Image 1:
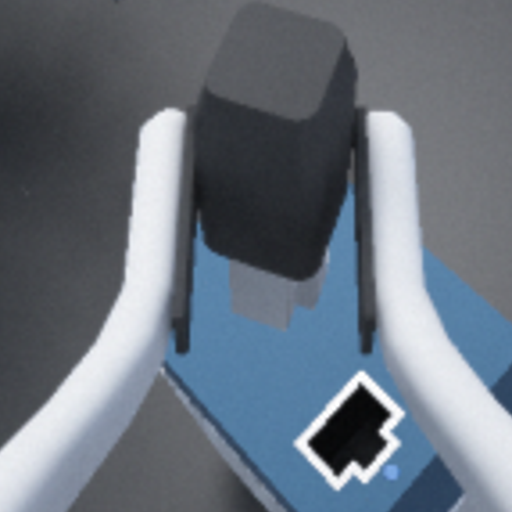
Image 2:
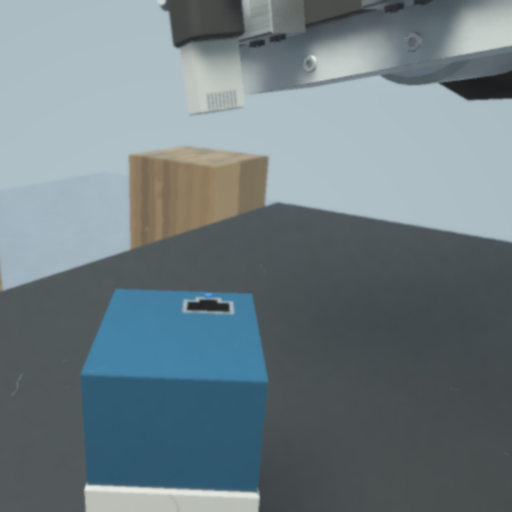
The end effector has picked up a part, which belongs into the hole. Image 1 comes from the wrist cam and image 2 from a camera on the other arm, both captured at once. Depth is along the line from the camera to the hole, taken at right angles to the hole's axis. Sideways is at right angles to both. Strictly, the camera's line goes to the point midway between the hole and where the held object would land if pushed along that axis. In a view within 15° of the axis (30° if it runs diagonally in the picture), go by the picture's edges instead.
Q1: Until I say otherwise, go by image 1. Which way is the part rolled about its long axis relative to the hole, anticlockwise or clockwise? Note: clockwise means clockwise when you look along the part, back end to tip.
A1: Anticlockwise
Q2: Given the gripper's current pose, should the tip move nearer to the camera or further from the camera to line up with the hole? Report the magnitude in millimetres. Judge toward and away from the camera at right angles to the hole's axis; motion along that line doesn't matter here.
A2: Nearer, 2.3 mm
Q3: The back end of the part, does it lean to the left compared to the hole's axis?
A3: No
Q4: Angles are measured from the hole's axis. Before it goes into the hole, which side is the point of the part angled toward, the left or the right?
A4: It's angled toward the left.
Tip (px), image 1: (276, 276)
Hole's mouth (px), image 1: (349, 428)
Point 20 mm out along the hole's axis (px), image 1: (329, 382)
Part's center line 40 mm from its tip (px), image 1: (276, 77)
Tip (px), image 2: (216, 111)
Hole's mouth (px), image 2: (208, 306)
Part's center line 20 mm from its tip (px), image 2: (206, 17)
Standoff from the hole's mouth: 50.9 mm
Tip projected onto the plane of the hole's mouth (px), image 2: (207, 310)
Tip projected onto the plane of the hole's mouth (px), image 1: (338, 416)
